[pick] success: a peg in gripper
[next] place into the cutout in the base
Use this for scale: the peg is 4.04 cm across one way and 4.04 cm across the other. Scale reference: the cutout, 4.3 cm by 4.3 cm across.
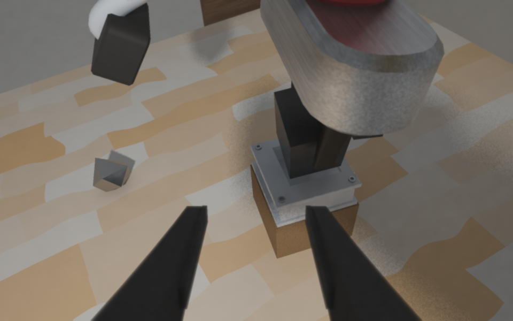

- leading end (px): x=307, y=149
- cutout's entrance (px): x=305, y=159
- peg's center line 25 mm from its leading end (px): x=309, y=136
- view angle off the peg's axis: 22°
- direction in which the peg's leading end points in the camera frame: [0.07, 0.35, 0.93]
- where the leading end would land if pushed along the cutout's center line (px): x=307, y=159
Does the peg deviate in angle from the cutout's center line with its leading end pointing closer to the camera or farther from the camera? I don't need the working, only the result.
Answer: farther
